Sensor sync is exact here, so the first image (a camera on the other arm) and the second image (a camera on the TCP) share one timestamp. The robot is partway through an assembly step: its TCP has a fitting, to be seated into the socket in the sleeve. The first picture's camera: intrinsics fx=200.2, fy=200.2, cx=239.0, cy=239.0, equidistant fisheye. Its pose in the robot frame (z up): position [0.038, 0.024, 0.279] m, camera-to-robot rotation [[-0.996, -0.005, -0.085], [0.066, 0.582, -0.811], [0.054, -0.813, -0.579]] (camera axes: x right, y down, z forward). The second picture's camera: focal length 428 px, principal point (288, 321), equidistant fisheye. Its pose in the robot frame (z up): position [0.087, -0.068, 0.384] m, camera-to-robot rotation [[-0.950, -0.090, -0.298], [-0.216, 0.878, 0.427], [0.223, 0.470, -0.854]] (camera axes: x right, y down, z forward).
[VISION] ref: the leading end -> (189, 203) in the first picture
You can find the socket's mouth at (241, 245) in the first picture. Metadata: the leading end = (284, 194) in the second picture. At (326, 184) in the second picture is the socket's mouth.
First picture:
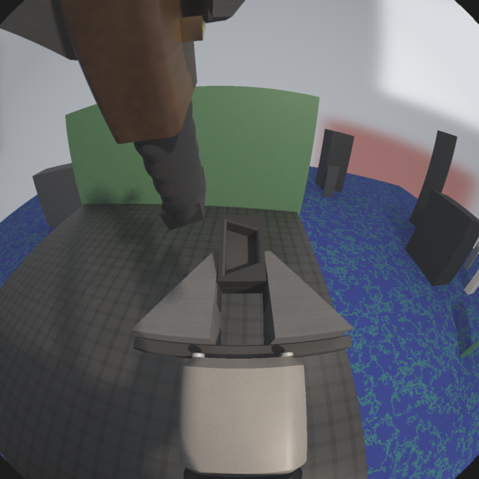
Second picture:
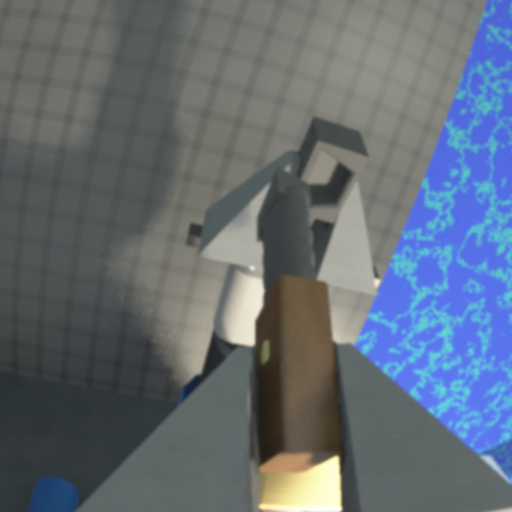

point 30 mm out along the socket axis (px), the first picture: (241, 204)
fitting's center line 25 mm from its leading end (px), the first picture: (175, 158)
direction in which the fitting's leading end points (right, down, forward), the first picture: [-0.05, 0.36, 0.93]
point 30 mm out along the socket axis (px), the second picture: (334, 232)
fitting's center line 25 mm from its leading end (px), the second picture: (286, 252)
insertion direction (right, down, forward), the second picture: [-0.02, -0.79, 0.61]
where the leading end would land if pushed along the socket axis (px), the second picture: (283, 158)
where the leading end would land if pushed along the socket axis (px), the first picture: (200, 234)
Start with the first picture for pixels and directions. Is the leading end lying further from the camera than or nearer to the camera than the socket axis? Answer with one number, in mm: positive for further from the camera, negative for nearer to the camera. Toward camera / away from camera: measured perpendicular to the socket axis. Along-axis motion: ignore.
10
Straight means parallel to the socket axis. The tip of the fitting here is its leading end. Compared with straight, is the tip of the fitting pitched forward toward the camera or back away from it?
The tip is pitched back away from the camera.
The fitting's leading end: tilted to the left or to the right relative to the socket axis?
left
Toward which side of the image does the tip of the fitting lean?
Left
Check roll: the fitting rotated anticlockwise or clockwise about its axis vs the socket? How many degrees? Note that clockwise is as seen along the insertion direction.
1 degree anticlockwise
